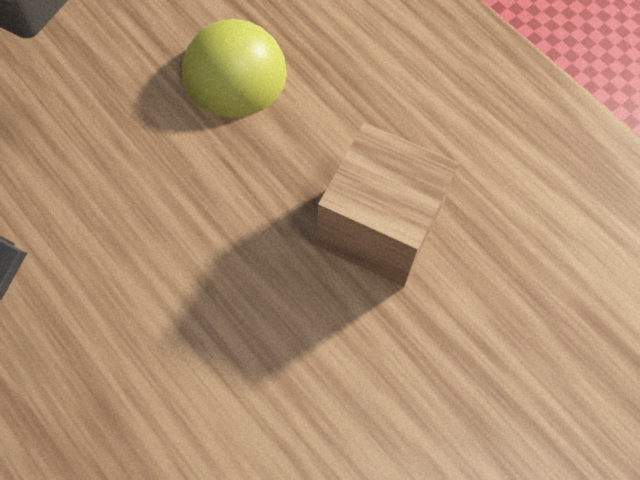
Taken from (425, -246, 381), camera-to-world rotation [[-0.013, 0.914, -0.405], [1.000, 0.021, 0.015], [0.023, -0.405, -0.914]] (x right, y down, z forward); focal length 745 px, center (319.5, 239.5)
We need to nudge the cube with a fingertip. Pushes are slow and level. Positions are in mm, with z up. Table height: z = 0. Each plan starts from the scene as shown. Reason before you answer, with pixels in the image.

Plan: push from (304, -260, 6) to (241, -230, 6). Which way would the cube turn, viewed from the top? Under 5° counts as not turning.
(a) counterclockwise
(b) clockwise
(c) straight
Center of mass: (384, 207)
Path: (280, 317) to (337, 211)
Looking along the push, its line passes 25 mm left of the center of mass.
Pushing on the left turns it clockwise.
Answer: b

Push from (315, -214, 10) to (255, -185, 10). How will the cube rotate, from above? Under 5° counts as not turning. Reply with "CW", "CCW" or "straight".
Center of mass: (384, 207)
Path: (369, 337) to (419, 233)
Looking along the push, its line passes 22 mm right of the center of mass.
Pushing on the right turns it counterclockwise.
Answer: CCW

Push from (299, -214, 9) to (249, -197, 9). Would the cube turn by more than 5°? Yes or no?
Center of mass: (384, 207)
Path: (367, 308) to (396, 222)
Looking along the push, its line passes 8 mm right of the center of mass.
Pushing on the right turns it counterclockwise.
Answer: Yes
